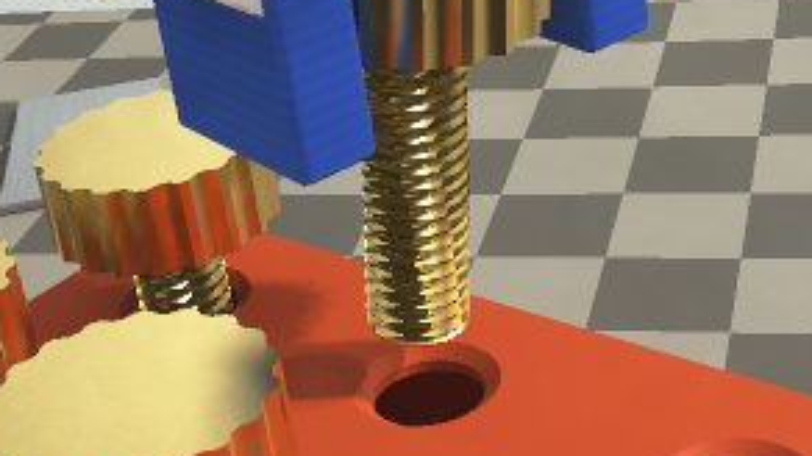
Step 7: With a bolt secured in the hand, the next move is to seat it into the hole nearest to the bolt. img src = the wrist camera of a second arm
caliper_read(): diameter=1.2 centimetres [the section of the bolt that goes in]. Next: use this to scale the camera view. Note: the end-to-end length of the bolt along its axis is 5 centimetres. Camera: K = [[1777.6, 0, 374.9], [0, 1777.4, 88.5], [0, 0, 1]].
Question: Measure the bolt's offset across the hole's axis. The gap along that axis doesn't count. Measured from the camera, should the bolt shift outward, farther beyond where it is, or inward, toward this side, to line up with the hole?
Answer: Inward
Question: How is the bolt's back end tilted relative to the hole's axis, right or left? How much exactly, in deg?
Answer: right, 6°
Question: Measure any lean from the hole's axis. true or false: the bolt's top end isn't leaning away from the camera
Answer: true
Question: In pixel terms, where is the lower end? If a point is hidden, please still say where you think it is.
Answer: (418, 320)
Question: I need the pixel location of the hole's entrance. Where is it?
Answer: (426, 382)
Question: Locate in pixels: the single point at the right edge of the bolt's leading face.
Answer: (468, 316)
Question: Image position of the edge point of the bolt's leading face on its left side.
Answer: (368, 323)
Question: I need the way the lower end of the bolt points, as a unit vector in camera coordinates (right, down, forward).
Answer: [0.03, 0.89, 0.46]
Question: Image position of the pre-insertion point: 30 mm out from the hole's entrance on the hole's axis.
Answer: (389, 147)
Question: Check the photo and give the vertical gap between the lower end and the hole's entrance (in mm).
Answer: 6.1 mm
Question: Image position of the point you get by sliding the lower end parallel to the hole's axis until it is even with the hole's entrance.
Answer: (425, 364)
